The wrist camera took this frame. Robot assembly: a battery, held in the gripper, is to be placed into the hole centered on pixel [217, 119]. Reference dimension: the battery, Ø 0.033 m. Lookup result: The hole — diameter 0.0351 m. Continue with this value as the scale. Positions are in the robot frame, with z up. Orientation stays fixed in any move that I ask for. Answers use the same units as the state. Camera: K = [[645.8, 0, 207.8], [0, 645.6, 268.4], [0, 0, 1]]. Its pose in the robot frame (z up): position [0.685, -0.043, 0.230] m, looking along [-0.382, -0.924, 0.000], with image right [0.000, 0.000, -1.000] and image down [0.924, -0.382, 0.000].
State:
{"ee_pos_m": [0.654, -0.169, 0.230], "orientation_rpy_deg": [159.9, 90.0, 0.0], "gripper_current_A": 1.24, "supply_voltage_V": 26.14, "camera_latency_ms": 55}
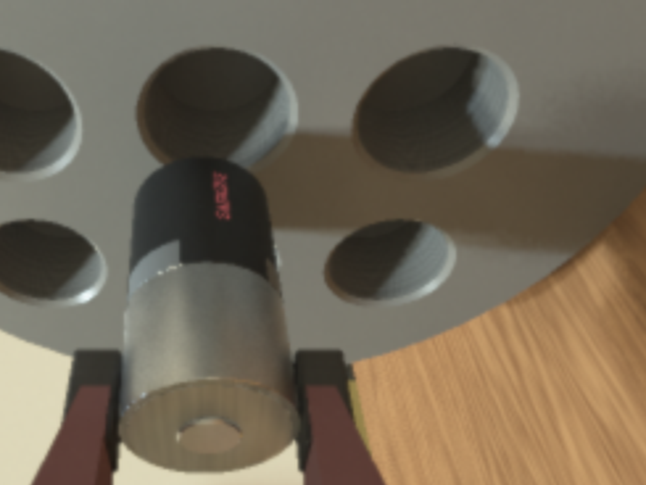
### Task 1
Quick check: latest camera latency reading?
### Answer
55 ms
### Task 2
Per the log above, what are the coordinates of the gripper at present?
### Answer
[0.654, -0.169, 0.230]
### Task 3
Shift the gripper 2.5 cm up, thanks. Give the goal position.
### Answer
[0.654, -0.169, 0.255]
